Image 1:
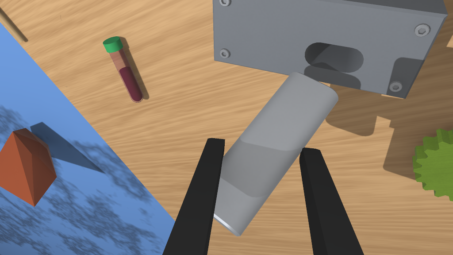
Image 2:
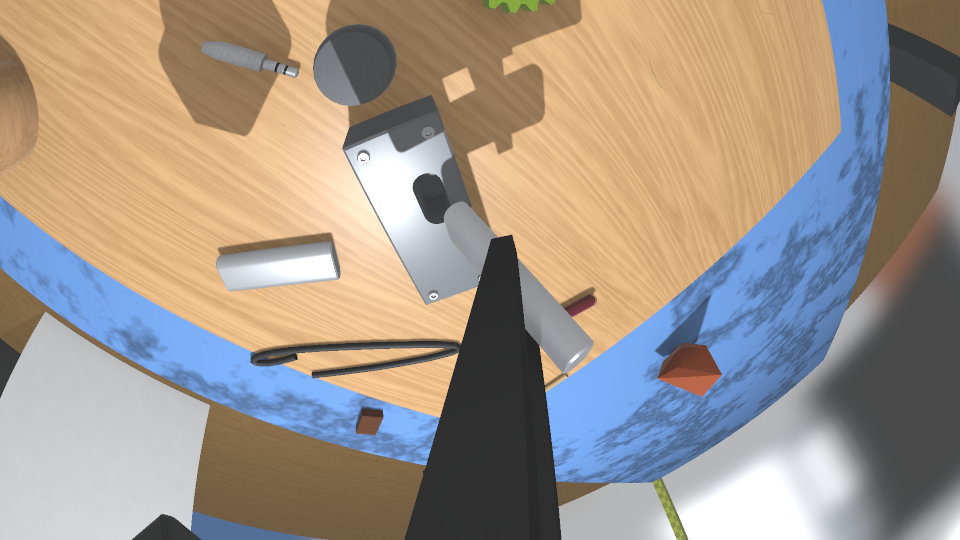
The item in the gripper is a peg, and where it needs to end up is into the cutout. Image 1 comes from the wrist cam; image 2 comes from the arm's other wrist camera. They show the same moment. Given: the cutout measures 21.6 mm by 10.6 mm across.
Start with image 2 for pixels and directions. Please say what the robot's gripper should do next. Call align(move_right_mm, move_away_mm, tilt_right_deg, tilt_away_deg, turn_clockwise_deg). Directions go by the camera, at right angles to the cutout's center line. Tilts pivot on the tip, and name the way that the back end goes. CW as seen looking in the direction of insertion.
align(-6.2, -3.6, -21, -19, 0)
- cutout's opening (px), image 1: x=333, y=57
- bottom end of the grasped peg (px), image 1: x=314, y=86
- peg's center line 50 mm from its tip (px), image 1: x=231, y=193
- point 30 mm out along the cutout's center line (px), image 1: x=323, y=105
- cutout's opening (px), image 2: x=432, y=199
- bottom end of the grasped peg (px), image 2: x=457, y=221
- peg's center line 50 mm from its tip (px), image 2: x=557, y=335
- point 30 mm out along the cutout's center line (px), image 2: x=444, y=249
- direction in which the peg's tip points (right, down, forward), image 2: [-0.58, -0.68, 0.45]
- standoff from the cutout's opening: 12.3 mm
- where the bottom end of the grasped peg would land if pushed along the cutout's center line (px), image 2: x=451, y=203
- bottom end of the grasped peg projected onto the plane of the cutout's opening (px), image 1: x=318, y=68
